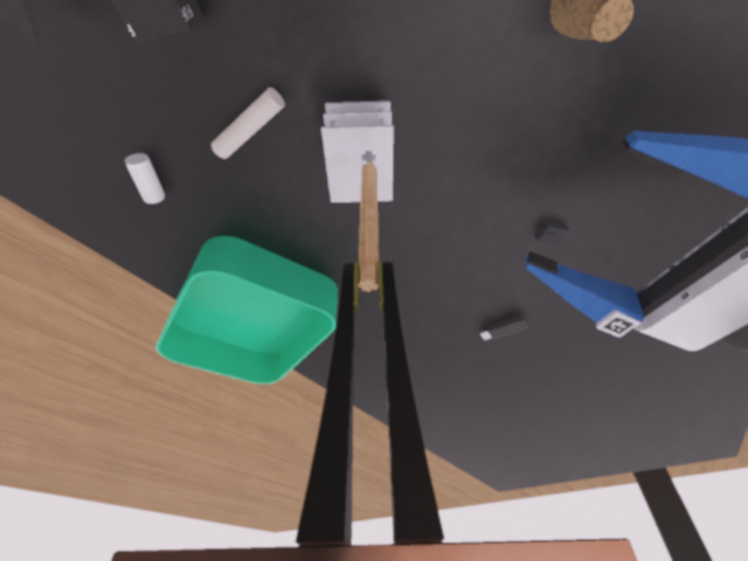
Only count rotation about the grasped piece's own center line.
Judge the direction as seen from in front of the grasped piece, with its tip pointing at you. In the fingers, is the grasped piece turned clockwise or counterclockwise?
Counterclockwise

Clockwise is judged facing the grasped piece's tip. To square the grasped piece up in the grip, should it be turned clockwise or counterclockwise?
Clockwise

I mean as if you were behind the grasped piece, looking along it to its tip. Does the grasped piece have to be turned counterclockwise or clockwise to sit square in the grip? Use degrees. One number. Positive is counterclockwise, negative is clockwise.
18
